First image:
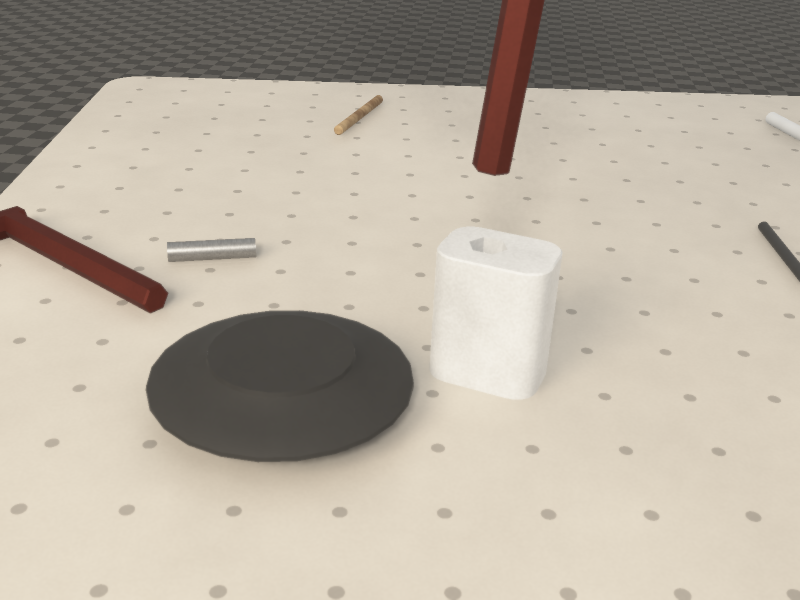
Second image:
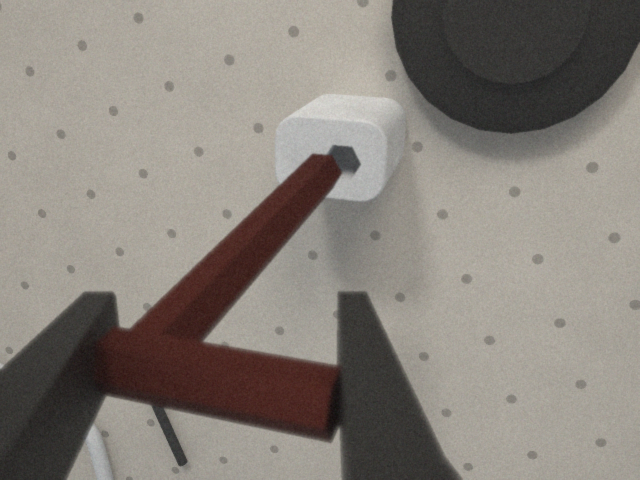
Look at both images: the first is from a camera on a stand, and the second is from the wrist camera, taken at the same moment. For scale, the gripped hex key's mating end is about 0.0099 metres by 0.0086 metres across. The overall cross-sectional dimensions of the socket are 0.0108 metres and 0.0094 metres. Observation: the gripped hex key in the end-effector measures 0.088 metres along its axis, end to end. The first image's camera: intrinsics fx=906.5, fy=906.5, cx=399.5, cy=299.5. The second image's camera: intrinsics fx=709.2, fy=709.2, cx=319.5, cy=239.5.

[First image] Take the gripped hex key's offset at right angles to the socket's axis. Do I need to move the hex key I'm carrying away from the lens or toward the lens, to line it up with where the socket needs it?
I need to move it away from the lens.
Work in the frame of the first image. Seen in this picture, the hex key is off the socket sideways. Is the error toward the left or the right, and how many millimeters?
Toward the left, 1.2 mm
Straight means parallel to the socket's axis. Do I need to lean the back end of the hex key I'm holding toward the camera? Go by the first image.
Yes.
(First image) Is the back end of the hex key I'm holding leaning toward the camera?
No.
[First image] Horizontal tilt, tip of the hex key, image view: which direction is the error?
Left
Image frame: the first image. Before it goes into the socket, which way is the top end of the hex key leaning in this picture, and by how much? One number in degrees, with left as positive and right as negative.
-6°
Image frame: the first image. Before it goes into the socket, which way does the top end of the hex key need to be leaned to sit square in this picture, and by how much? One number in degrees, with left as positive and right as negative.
6°
